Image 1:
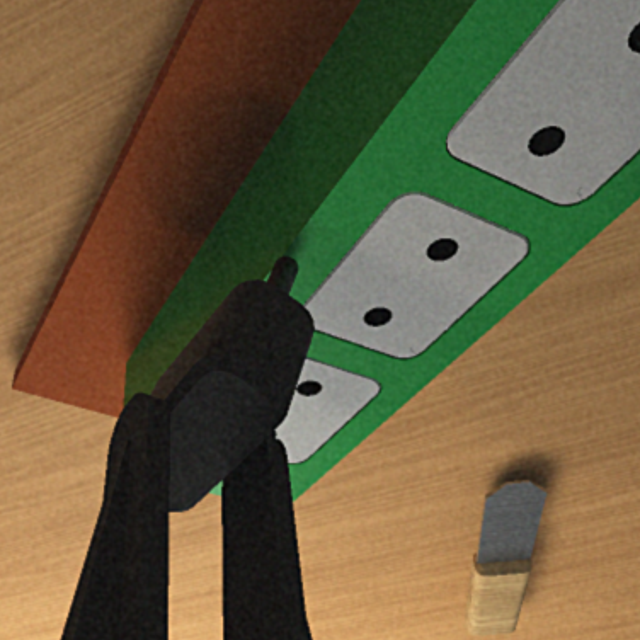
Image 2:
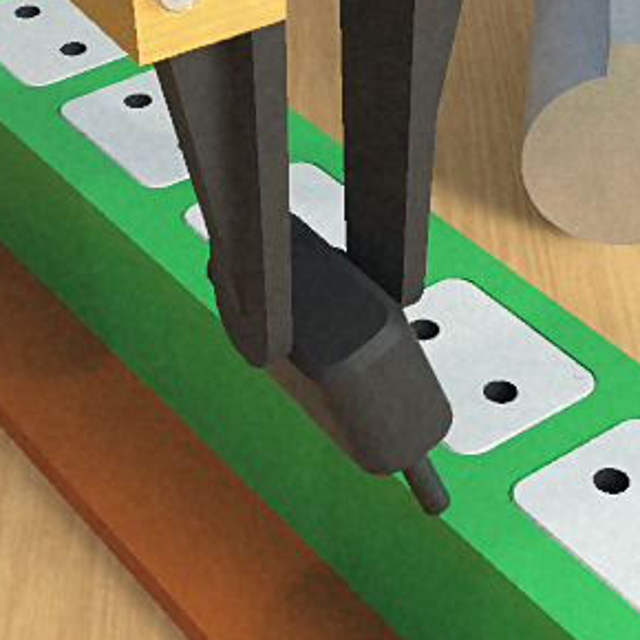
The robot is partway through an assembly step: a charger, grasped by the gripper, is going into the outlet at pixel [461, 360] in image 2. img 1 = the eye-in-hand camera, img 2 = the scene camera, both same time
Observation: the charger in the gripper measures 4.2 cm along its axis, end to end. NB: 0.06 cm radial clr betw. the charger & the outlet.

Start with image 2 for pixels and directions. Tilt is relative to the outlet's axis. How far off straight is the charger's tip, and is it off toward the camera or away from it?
10.6°, away from the camera

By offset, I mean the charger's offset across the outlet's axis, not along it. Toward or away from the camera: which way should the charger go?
Away from the camera

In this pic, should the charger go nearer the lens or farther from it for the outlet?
Farther

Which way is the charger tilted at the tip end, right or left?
Right

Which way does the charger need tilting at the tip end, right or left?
Left

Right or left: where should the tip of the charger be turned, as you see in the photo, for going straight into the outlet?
left

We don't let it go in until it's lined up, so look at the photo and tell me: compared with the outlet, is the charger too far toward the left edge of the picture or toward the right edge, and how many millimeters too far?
Toward the left edge, 9 mm

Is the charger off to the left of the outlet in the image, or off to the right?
It's off to the left.

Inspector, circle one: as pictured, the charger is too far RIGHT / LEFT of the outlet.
Left

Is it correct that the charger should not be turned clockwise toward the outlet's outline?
Yes
